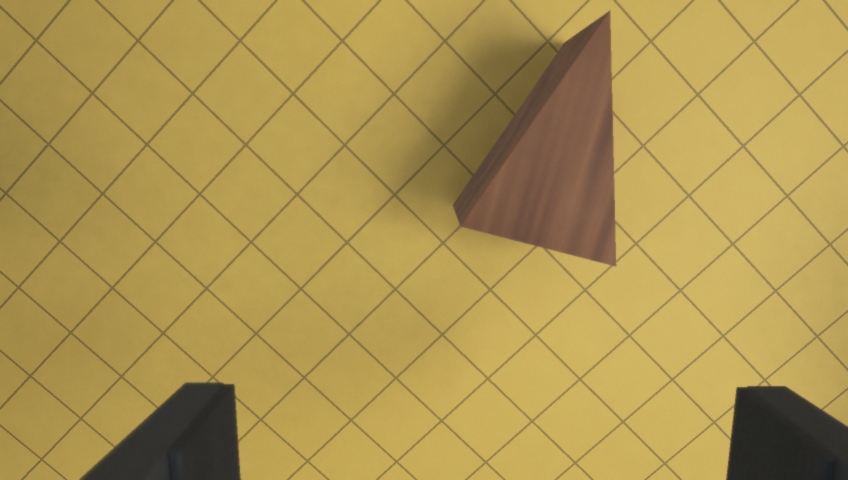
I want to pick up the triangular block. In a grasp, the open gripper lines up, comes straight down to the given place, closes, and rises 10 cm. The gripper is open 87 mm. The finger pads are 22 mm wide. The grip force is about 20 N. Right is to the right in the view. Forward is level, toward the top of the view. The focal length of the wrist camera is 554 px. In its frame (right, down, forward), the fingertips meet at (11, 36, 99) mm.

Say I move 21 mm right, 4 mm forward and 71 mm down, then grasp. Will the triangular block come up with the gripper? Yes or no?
No
